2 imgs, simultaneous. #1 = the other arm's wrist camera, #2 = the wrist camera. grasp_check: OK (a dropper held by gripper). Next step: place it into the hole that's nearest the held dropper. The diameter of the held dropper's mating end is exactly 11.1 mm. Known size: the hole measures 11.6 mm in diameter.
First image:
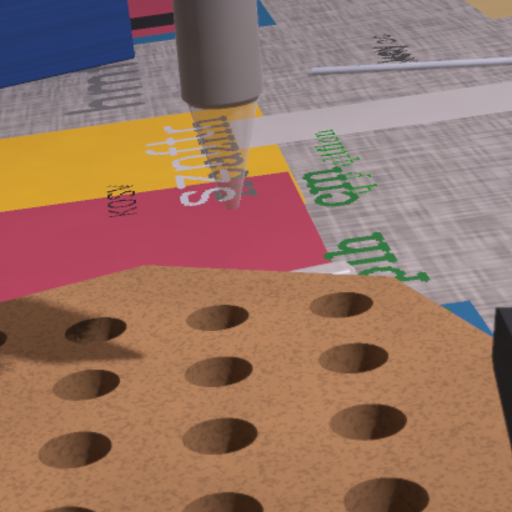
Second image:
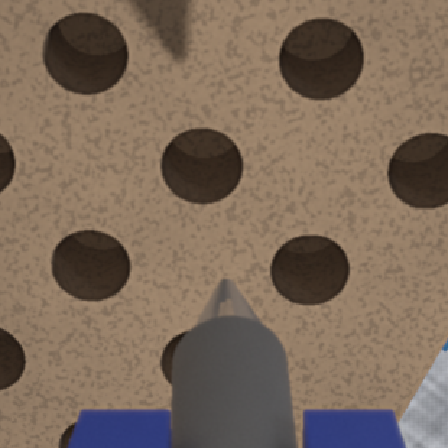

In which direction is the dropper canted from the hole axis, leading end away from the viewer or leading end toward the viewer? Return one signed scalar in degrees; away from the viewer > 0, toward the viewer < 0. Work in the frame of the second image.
-1
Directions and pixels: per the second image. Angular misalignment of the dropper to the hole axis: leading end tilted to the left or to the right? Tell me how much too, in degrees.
2 deg left
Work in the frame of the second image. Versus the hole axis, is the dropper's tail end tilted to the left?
No
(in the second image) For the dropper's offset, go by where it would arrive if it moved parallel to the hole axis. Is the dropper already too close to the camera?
No
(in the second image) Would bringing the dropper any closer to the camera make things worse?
No
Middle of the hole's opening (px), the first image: (218, 371)
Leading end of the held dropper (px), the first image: (231, 207)
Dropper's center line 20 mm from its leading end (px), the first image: (221, 85)
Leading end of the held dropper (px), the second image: (226, 286)
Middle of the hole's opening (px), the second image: (202, 166)
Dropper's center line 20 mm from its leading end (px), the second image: (230, 372)
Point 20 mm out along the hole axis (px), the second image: (199, 226)
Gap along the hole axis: 28.7 mm
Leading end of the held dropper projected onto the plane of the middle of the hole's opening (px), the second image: (226, 193)
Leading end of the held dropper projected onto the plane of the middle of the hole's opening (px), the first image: (250, 369)
